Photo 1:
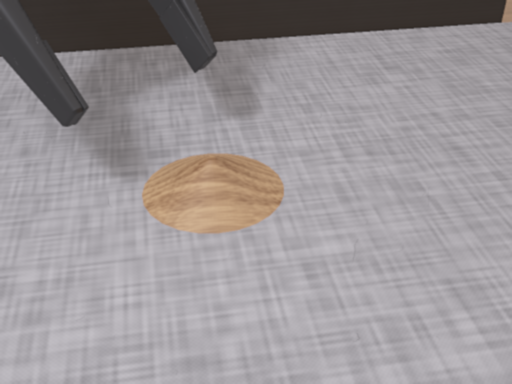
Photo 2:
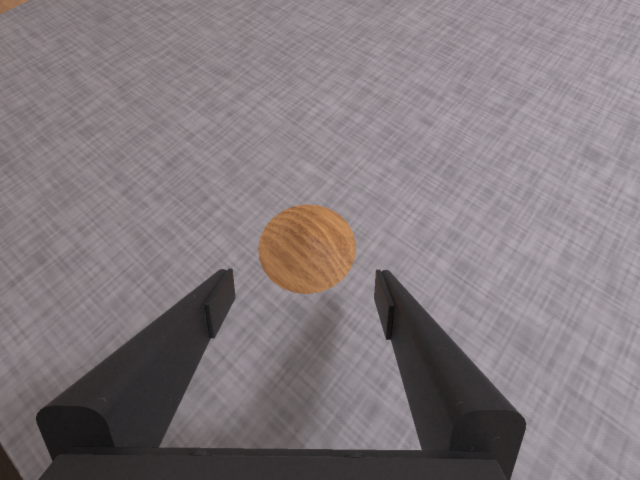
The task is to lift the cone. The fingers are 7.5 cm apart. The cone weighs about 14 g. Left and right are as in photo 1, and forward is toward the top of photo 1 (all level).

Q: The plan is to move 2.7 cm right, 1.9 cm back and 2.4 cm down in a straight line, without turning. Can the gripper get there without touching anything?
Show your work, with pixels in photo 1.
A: Path of the gripper's tip: (147, 88) to (201, 150)
Height above the table: 4.2 cm to 1.8 cm
Nothing is in the way.
Answer: Yes.
